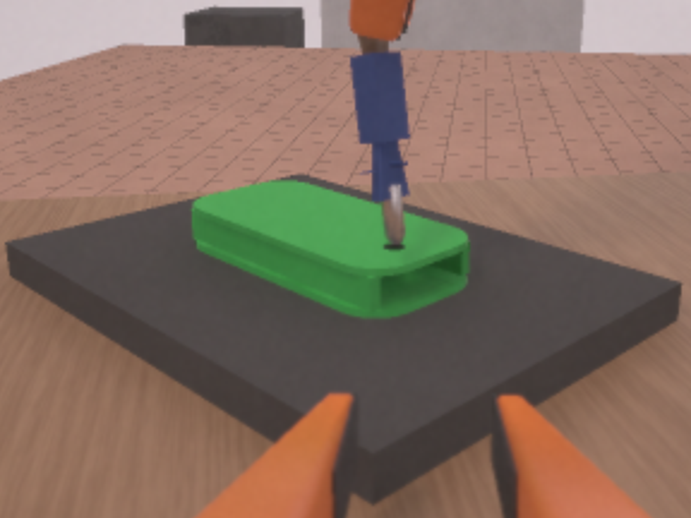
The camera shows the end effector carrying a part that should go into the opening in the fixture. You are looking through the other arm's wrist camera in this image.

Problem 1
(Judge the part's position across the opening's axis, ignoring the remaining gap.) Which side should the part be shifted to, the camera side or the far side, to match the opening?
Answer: The far side, 14 mm.
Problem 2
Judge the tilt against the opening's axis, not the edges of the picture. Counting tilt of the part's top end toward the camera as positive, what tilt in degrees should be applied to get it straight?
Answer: 10°
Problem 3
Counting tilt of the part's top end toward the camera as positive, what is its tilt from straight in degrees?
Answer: -10°
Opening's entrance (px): (394, 246)
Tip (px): (396, 243)
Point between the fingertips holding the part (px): (378, 31)
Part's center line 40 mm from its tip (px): (377, 74)
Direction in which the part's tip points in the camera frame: [0.11, 0.98, 0.15]
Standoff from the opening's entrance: 6 mm
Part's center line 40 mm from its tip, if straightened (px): (397, 75)
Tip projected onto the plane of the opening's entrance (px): (395, 266)
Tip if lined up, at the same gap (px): (394, 224)
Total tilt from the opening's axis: 12°
